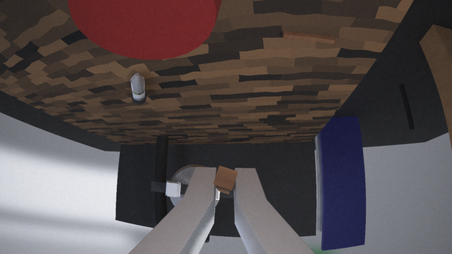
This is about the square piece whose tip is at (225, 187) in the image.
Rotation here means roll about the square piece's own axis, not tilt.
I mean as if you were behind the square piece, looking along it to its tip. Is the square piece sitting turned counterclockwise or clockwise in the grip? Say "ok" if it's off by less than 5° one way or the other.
clockwise
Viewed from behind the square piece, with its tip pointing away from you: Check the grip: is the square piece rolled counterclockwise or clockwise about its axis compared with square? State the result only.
clockwise
